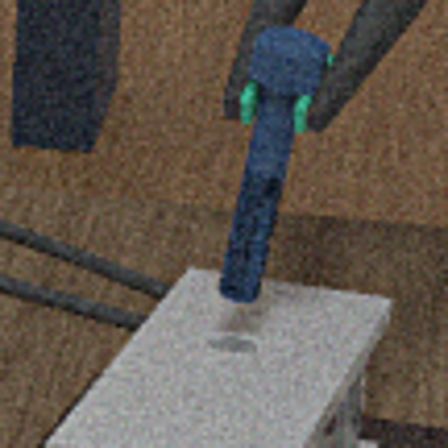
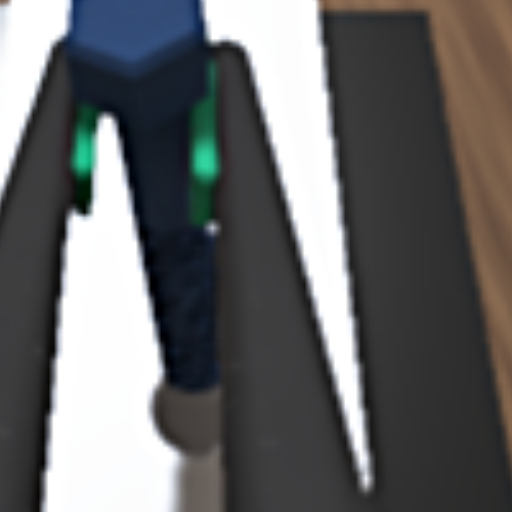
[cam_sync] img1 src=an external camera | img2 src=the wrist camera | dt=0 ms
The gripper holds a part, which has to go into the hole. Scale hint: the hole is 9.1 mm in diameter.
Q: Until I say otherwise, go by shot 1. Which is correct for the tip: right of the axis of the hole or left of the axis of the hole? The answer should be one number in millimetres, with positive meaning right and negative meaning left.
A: 0.1
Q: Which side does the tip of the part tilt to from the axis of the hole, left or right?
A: left
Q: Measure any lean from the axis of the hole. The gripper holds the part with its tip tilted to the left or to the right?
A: The tip is tilted to the left.
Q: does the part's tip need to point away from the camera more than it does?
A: no
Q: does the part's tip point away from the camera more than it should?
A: yes
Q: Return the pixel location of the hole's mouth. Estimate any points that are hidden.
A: (233, 342)
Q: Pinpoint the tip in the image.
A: (237, 294)
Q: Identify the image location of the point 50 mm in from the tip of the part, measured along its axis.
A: (292, 46)
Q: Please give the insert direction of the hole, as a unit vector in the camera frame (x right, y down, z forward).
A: [-0.06, 0.94, 0.33]
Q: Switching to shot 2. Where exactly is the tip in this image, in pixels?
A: (196, 360)
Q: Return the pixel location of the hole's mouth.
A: (193, 408)
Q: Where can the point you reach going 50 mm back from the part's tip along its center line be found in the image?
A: (134, 18)
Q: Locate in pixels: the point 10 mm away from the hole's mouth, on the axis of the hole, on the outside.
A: (197, 357)
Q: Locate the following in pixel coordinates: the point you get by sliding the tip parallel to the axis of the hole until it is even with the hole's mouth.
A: (192, 408)
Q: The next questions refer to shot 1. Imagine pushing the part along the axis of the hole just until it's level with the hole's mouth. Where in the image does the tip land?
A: (234, 342)
